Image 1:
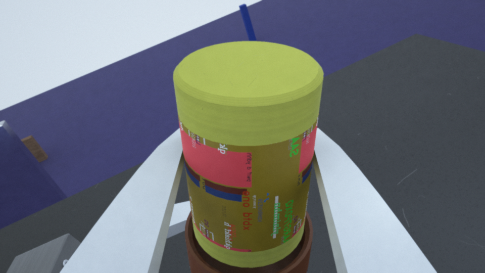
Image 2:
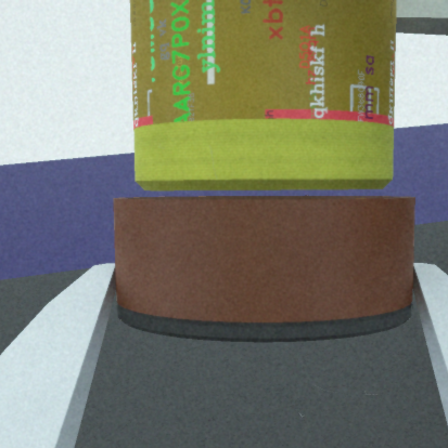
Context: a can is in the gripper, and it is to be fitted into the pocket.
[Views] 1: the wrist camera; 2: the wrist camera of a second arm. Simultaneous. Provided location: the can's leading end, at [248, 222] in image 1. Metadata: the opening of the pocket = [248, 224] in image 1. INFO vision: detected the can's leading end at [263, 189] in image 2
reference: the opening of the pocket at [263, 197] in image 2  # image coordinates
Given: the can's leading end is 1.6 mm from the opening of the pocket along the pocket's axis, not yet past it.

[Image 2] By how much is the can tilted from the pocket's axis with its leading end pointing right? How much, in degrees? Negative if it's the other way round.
+0.1

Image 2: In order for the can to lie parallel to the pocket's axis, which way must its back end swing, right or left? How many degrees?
right, 0.1°

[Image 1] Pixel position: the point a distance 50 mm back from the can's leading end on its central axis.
[248, 140]

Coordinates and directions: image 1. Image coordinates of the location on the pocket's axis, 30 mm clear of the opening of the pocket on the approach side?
[248, 179]

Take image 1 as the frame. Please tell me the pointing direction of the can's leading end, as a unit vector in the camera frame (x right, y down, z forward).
[0.01, 0.82, 0.57]

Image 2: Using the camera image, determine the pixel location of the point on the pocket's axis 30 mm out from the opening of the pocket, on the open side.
[263, 53]

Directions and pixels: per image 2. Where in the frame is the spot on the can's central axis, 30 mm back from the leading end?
[263, 46]

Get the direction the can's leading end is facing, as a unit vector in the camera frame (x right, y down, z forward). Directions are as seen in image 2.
[0.01, 0.99, 0.14]

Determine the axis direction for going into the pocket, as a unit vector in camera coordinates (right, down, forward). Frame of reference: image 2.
[0.00, 0.99, 0.14]

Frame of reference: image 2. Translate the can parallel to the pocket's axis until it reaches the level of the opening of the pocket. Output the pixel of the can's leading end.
[263, 197]

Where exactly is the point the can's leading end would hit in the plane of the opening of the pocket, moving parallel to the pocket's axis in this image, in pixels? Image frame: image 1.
[248, 224]
